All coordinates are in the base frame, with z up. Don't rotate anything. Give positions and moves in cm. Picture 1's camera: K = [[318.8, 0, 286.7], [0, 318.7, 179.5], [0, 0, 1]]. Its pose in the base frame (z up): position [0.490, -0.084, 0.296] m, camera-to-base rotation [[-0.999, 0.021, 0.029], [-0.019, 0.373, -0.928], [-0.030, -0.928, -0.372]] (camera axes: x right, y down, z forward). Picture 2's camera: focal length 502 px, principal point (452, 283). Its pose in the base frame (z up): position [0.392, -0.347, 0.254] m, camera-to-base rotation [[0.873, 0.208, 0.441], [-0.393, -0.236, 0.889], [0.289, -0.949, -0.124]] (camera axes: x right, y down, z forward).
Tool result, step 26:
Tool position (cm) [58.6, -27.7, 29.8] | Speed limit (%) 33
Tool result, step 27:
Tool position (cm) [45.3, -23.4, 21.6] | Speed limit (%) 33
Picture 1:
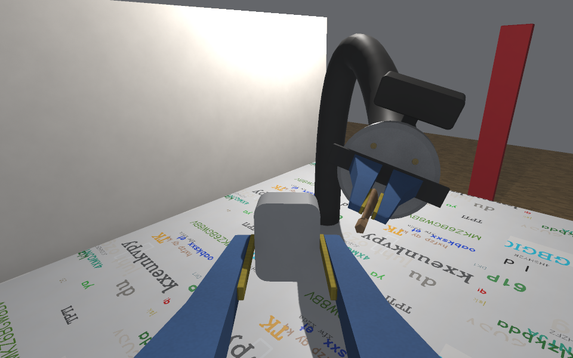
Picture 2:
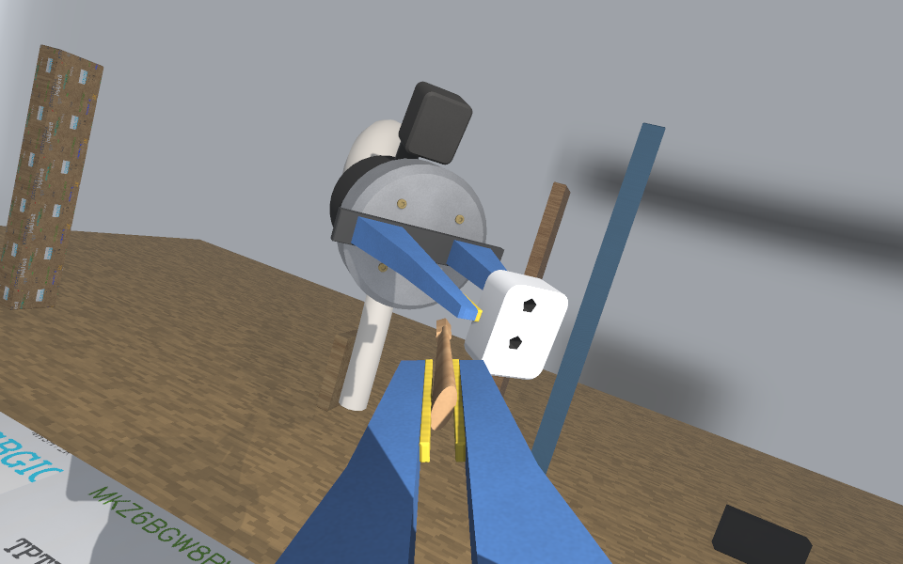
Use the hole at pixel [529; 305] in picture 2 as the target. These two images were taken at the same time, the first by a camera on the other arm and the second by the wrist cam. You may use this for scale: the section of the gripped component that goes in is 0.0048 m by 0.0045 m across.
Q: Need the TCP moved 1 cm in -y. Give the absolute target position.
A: [45.3, -24.4, 21.6]
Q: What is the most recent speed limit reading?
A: 33%
